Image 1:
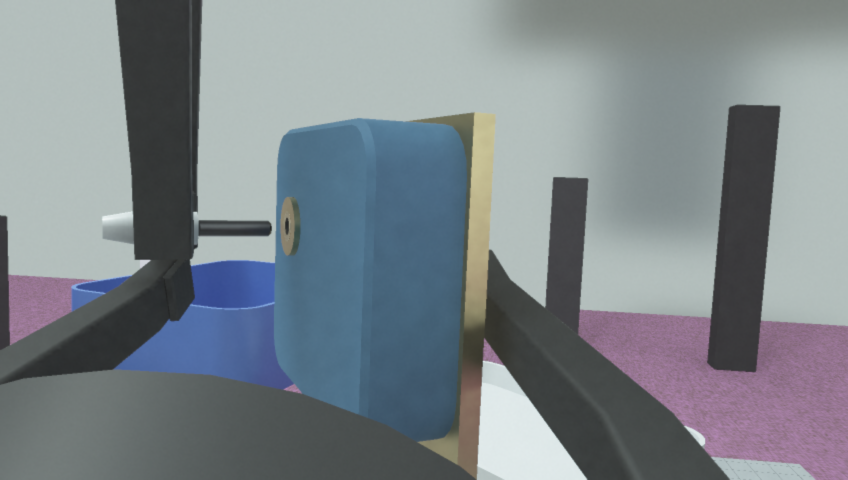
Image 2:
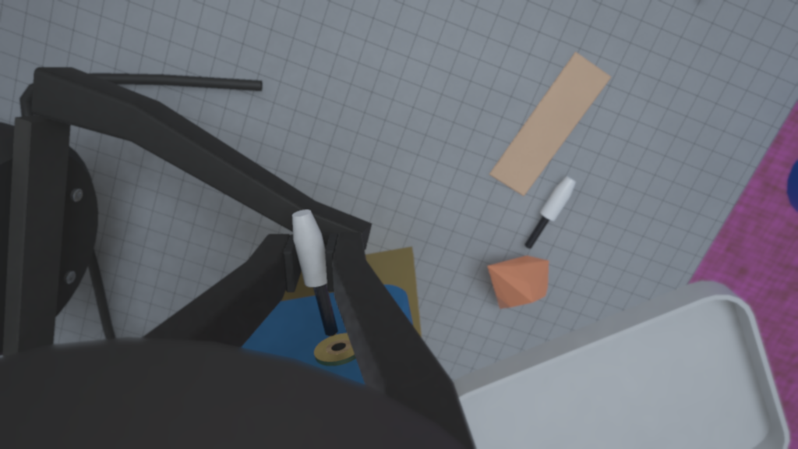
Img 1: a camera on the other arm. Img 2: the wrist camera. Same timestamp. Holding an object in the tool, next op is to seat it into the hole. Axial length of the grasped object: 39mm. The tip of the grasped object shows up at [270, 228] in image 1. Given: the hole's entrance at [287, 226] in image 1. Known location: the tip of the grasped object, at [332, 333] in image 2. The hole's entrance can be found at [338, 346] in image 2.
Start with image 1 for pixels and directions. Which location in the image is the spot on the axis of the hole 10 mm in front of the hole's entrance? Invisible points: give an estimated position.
[247, 226]
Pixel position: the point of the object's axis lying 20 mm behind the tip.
[188, 228]
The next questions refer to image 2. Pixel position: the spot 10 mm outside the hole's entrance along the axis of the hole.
[331, 318]
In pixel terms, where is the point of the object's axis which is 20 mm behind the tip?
[316, 274]
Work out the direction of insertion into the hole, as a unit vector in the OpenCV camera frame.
[0.18, 0.92, 0.35]
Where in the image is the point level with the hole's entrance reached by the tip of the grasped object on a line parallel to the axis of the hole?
[335, 346]
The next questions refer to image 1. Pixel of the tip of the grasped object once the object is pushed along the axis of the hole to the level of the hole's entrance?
[288, 228]
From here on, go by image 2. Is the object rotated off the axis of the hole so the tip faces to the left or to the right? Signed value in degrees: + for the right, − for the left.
0
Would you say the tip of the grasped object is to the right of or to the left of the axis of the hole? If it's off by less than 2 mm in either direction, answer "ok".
ok
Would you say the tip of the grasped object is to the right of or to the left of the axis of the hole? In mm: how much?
1.0 mm left
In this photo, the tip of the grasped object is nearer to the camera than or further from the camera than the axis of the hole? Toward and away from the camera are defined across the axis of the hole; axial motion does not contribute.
Further
